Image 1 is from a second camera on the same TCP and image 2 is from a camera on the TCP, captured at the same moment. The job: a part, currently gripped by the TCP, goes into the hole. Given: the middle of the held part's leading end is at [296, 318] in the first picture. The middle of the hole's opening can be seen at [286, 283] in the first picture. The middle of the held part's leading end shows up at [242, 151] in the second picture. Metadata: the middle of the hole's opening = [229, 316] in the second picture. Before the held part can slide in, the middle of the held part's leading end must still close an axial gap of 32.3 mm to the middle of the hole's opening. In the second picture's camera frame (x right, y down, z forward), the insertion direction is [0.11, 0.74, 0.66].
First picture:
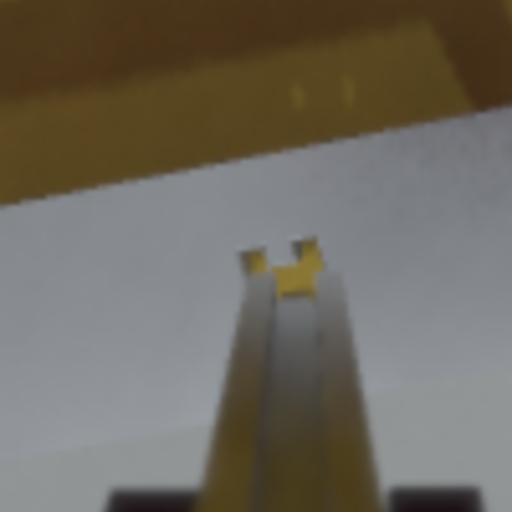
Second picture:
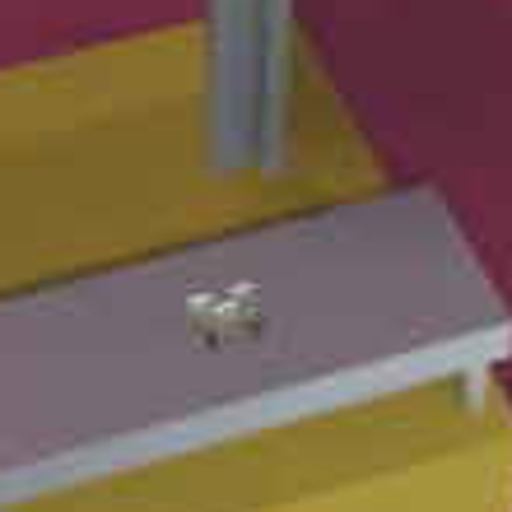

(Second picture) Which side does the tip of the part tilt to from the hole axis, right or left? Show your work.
Tip at [242, 151]
20 mm back along its center line: [245, 35]
If it were straight, that would be at [229, 36]
The difference has a component of 16.1 px right
At about 8.08 px/mm, that's 16.1 / 8.08 = 2.0 mm
Its tail end leans asin(2.0 / 20) = 6° that way, so its tip points left
Answer: Left

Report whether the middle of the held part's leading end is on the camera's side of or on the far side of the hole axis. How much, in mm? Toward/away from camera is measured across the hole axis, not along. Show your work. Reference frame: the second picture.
Tip at [242, 151], hole at [229, 316]
Gap along the axis ≈ 32.3 mm
Pushed straight in, it lands at [259, 306]
Its miss has a component of 6.5 px away from the camera
Scale that way ≈ 5.26 px/mm
Offset = 6.5 / 5.26 = 1.2 mm
Answer: Far side, 1.2 mm

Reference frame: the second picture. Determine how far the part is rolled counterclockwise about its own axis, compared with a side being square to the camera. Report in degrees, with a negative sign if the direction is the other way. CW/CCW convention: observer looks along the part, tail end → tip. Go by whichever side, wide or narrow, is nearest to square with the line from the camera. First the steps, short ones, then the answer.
Across its tip, its midline runs from [208, 153] to [276, 149]
Square to the camera, that would run from [208, 150] to [276, 152]
So it's rolled about 8° counterclockwise
Answer: 8
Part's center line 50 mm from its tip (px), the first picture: [295, 447]
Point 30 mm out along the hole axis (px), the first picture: [253, 326]
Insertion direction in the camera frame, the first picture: [0.00, -0.32, 0.95]
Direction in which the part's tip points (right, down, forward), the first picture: [-0.10, -0.33, 0.94]
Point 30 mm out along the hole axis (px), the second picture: [210, 174]
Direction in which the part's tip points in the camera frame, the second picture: [0.01, 0.75, 0.66]
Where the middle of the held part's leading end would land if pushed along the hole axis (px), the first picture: [324, 273]

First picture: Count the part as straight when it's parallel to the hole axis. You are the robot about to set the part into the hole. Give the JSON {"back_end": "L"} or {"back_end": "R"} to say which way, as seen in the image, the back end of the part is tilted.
{"back_end": "R"}

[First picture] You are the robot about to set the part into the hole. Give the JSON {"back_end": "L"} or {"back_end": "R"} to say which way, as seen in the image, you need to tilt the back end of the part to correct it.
{"back_end": "L"}
